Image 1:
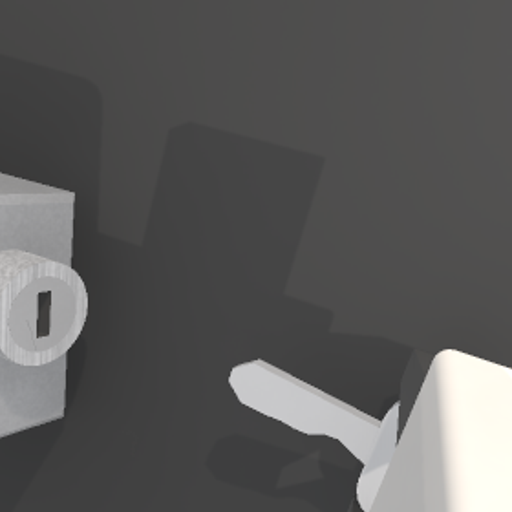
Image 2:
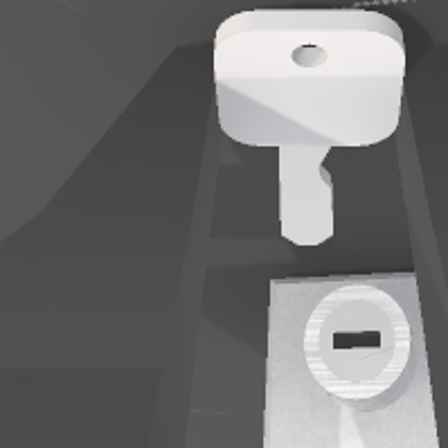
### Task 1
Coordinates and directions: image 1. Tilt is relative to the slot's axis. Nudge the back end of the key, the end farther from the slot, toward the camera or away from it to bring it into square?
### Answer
Toward the camera
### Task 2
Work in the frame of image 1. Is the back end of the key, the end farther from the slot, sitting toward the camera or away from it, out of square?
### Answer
Away from it
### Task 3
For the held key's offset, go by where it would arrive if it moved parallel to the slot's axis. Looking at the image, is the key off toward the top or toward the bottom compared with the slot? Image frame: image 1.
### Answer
It's off toward the top of the image.
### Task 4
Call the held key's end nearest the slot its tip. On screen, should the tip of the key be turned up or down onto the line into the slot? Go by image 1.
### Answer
down
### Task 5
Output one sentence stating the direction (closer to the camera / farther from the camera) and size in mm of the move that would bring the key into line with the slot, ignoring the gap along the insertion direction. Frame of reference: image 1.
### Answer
Move it 3.2 mm closer to the camera.
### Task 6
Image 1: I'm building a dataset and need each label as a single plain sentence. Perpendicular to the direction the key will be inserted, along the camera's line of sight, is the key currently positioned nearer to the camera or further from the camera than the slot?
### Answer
It is positioned further from the camera.
